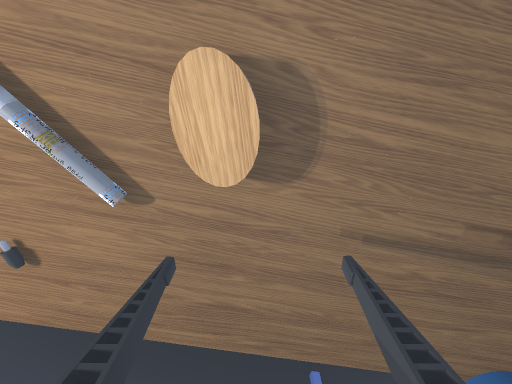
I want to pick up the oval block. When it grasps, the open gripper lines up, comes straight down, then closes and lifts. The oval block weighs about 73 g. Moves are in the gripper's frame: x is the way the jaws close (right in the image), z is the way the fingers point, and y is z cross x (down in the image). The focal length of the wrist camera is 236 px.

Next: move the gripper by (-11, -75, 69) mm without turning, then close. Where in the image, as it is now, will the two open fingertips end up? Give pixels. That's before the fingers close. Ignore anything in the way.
(174, 124) and (311, 123)

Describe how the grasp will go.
It's held firmly, and lifts cleanly.
